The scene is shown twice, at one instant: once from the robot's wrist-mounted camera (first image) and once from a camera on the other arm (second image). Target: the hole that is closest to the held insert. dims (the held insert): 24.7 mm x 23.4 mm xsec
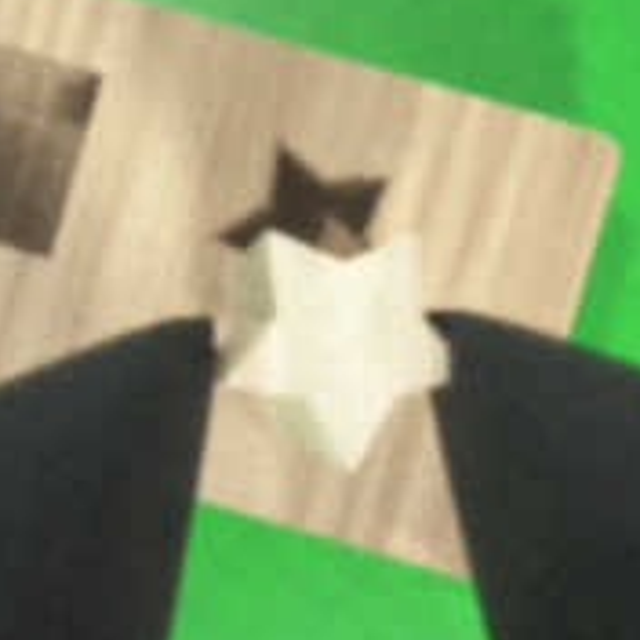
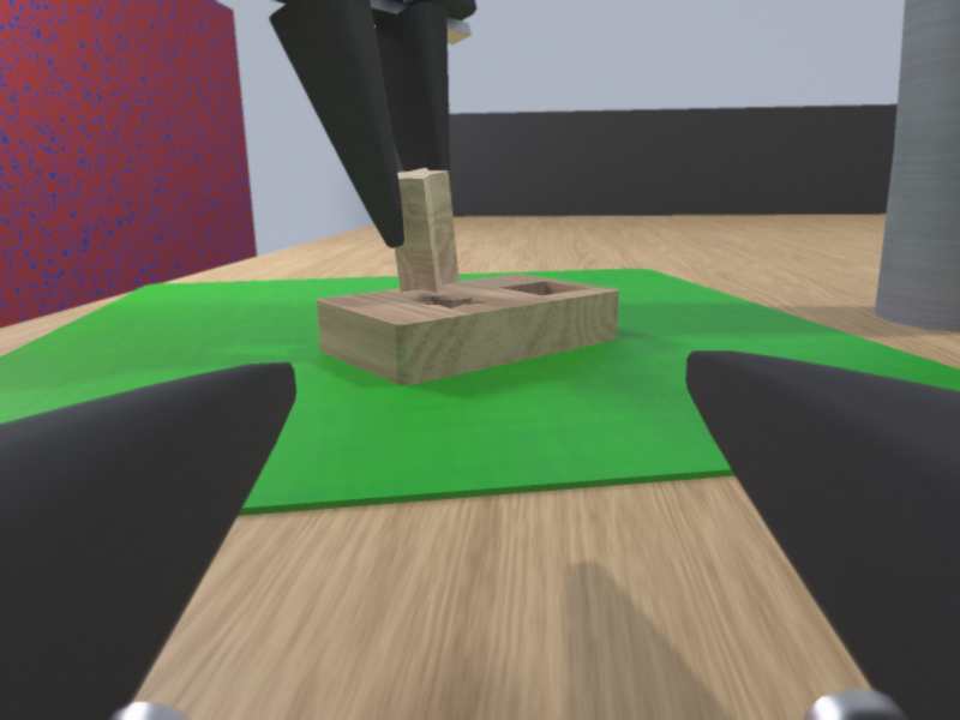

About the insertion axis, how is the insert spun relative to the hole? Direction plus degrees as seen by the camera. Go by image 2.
CCW 18°

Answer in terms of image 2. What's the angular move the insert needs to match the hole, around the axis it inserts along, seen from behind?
18 degrees clockwise

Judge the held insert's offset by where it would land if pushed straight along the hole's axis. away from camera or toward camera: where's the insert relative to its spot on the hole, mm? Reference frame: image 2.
away from camera, 13.0 mm

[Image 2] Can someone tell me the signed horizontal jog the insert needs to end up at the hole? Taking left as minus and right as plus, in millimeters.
+9.3 mm

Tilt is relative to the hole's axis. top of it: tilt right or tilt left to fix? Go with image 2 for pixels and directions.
right

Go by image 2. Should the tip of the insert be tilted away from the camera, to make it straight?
No

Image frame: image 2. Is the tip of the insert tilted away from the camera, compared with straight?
Yes
